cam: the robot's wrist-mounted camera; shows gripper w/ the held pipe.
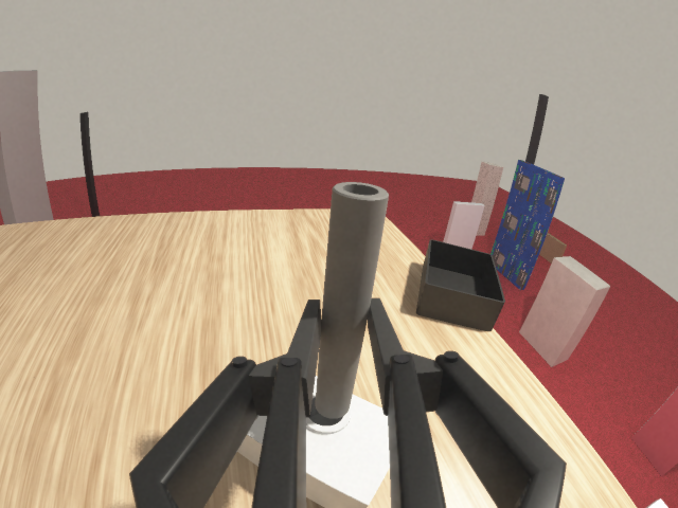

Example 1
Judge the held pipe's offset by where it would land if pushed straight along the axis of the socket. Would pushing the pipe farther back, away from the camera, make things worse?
Yes

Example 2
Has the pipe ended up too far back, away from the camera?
Yes

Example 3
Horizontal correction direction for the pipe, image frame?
left
